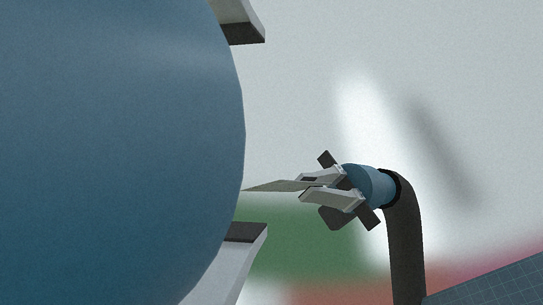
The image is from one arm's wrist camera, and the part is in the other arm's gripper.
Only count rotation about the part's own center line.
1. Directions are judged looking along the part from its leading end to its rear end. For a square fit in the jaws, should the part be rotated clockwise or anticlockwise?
Anticlockwise

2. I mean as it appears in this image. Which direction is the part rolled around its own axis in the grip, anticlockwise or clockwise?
Clockwise
